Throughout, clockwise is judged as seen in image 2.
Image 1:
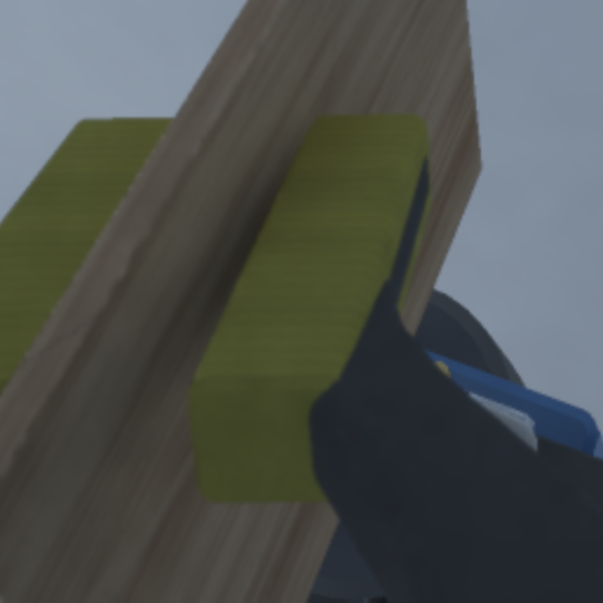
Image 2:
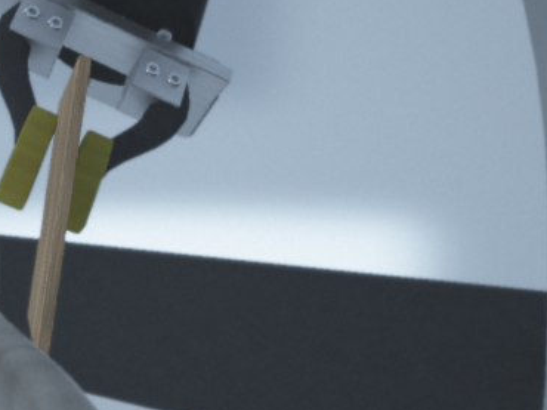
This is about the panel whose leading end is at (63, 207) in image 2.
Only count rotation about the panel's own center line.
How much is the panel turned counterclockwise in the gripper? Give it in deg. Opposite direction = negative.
+14
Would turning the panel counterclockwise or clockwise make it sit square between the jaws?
clockwise
